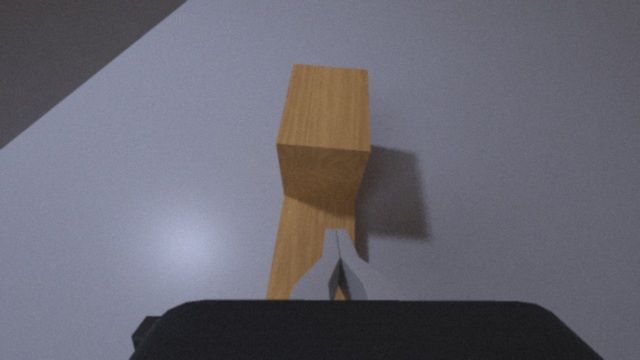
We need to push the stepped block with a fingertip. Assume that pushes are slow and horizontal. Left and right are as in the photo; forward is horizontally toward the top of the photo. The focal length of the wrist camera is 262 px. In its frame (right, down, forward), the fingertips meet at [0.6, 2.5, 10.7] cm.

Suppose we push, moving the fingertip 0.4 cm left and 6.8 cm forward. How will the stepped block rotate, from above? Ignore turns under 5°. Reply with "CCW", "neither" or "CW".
neither
